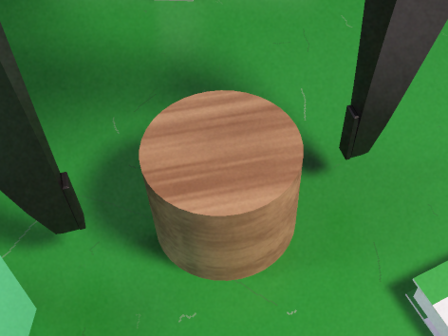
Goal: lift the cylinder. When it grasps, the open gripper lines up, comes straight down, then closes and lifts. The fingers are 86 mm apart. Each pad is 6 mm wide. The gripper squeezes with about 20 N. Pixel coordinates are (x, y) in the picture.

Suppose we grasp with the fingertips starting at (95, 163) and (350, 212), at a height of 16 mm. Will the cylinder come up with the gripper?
Yes.
